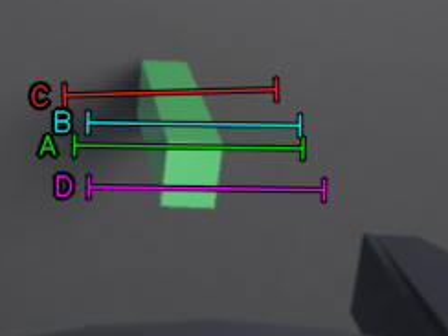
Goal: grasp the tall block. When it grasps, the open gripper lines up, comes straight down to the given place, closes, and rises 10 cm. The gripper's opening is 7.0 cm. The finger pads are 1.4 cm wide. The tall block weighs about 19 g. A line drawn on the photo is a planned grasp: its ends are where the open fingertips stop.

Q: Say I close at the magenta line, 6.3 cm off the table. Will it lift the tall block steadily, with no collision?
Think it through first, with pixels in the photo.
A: Open fingertips: (88, 187) and (324, 190)
Way in: clear.
Between the pads: nothing. They close 0.3 cm short of it.
Answer: No.
